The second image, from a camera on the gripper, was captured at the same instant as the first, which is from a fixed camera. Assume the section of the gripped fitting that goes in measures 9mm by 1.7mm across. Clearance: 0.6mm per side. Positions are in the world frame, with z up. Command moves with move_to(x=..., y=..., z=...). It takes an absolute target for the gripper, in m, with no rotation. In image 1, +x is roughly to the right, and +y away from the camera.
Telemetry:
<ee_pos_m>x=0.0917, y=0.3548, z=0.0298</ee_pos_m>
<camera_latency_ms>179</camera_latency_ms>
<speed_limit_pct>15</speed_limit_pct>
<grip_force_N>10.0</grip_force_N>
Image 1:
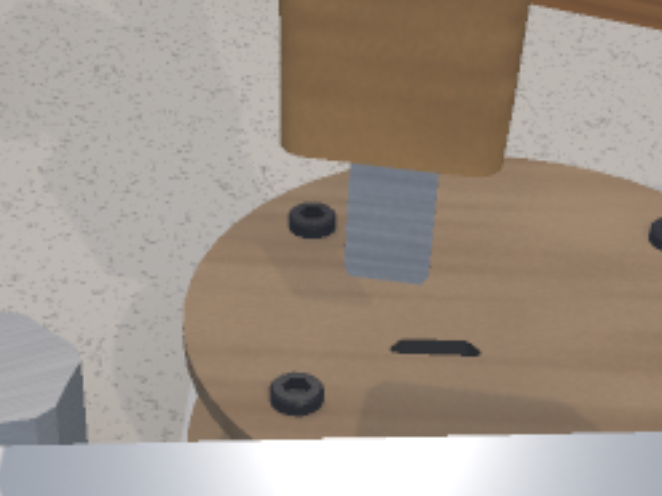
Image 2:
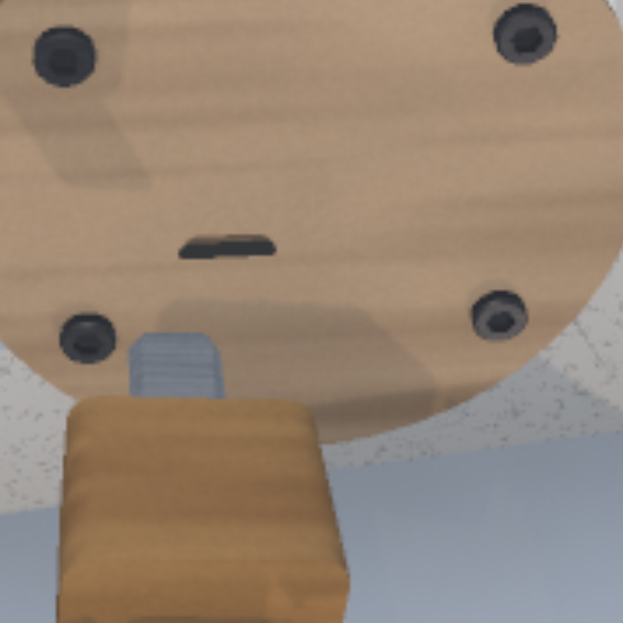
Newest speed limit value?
15%
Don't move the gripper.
move_to(x=0.0917, y=0.3548, z=0.0298)
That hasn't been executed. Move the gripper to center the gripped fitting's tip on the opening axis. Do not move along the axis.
move_to(x=0.0976, y=0.3574, z=0.0298)
